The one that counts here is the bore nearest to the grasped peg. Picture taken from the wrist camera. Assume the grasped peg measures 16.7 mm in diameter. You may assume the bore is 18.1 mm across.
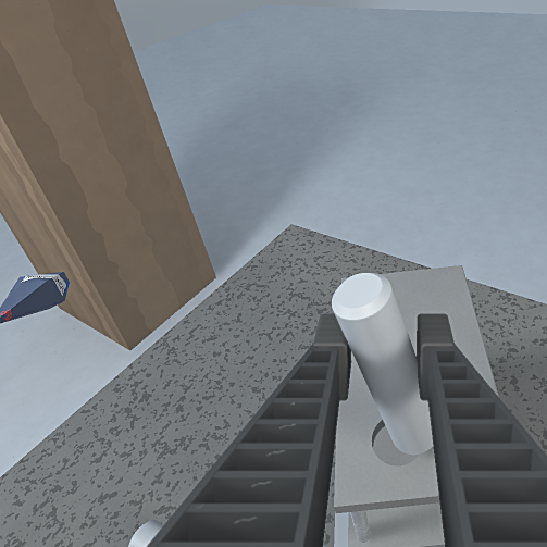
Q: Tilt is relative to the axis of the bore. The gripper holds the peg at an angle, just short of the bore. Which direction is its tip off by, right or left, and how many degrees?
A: Right, 9.5 degrees
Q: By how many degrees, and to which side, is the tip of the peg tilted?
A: 9.5° to the right
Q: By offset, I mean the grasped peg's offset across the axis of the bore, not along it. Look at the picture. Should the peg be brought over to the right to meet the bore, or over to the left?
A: left
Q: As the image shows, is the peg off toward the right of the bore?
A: Yes
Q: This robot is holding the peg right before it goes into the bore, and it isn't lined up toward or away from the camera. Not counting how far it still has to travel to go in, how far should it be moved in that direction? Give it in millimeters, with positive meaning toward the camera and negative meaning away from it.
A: -0.6 mm
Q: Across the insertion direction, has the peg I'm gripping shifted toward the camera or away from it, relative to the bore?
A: It has shifted toward the camera.
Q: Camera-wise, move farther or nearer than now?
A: Farther
